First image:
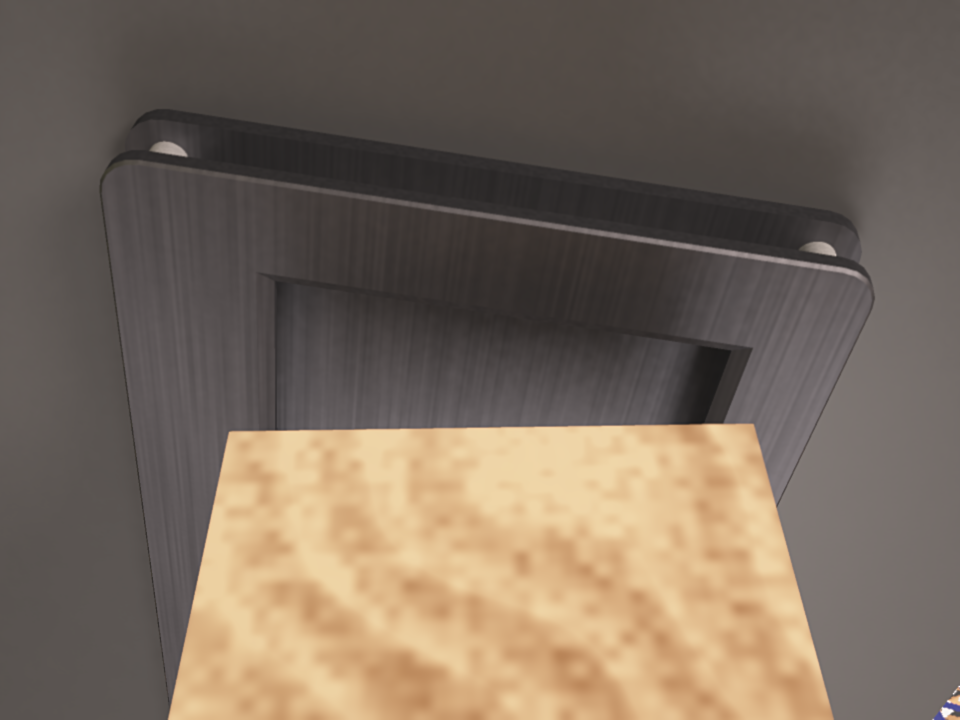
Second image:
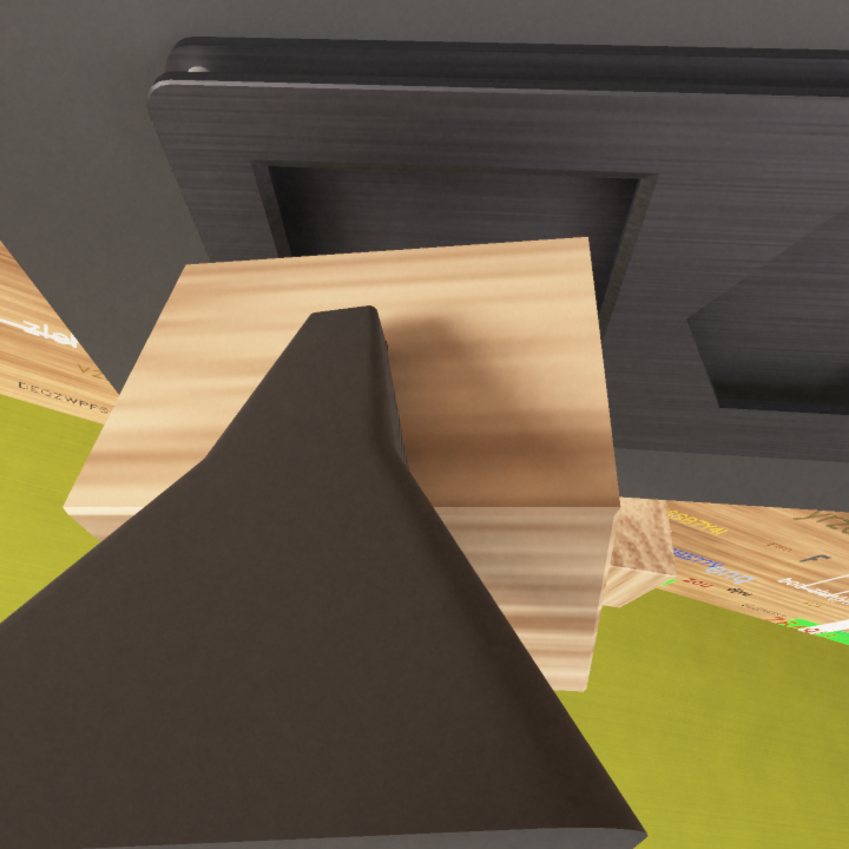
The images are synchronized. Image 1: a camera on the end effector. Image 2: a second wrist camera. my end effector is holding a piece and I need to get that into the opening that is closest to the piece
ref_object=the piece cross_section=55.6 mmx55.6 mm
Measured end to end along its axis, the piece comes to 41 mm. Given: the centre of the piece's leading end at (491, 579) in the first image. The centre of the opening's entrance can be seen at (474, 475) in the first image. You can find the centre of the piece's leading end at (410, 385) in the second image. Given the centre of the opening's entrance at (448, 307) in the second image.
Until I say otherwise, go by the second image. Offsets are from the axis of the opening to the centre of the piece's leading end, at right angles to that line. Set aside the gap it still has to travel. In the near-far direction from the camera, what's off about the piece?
It's too near the camera.
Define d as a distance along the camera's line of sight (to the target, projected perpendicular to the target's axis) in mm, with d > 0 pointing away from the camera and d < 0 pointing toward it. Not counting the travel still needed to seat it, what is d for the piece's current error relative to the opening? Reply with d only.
-2.9
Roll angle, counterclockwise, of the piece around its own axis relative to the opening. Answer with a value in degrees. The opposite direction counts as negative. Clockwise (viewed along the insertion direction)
8
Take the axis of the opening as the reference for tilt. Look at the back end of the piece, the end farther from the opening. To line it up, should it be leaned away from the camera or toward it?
Away
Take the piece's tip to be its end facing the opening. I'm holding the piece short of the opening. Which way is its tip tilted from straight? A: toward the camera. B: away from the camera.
B
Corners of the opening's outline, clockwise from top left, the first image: (272, 287), (732, 357), (631, 621), (274, 567)
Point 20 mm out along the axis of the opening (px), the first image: (460, 592)
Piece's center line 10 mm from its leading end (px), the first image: (493, 650)
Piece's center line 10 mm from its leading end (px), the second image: (403, 432)
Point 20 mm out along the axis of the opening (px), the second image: (441, 392)
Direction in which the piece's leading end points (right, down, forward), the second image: [0.09, -0.79, 0.61]
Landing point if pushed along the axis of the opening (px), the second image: (421, 293)
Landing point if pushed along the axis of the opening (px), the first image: (503, 454)
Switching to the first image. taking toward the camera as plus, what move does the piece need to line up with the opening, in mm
-5.0 mm
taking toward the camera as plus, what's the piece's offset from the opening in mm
+5.0 mm
